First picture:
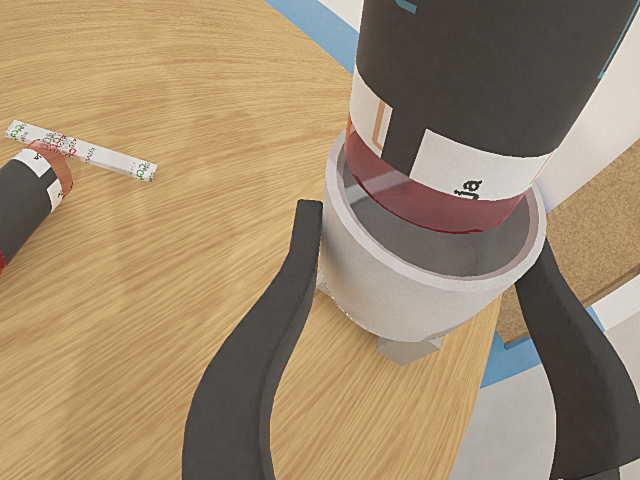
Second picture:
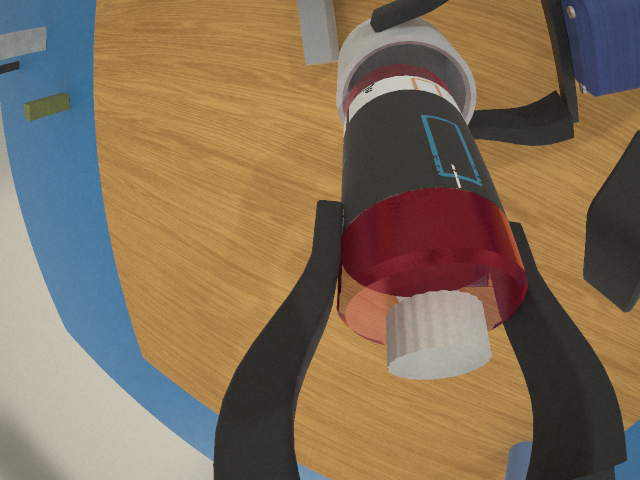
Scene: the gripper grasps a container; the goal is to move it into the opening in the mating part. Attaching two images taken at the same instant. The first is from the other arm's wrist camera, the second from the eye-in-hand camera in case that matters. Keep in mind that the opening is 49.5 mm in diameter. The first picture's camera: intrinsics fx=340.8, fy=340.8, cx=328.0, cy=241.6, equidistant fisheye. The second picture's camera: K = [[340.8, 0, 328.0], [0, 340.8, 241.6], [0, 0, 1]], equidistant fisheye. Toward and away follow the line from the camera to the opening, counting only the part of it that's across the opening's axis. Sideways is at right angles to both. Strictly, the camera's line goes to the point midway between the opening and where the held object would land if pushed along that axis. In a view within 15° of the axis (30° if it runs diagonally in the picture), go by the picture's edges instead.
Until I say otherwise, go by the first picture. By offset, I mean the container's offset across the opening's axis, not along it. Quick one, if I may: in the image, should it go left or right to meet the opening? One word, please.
right
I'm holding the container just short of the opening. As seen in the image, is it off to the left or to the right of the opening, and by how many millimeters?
To the left, 4.5 mm
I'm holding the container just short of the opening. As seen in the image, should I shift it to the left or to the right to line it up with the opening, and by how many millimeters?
To the right, 4.5 mm
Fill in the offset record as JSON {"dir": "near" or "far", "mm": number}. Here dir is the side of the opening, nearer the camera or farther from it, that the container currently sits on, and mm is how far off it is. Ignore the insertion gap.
{"dir": "far", "mm": 3.5}
